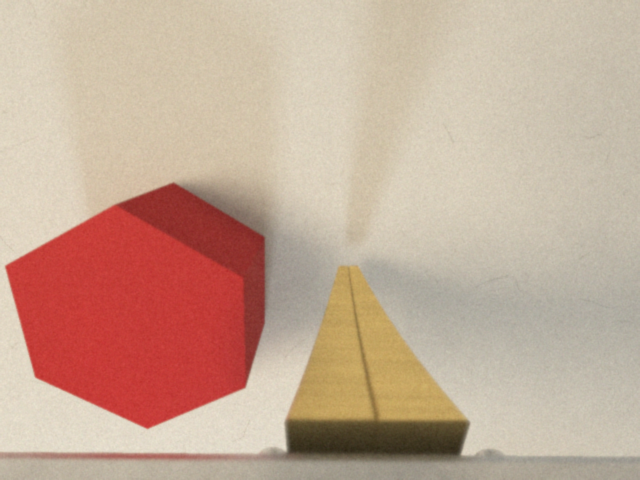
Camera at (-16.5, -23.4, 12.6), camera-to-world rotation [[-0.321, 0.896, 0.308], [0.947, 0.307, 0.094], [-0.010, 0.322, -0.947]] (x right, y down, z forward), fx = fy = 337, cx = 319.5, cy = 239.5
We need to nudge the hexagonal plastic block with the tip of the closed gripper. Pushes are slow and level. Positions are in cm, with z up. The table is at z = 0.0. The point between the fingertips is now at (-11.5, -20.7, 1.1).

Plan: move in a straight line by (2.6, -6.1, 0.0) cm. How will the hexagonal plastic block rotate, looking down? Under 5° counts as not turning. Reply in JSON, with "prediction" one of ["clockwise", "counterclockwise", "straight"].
{"prediction": "straight"}

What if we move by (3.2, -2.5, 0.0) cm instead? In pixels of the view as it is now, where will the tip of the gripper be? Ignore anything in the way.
(260, 330)
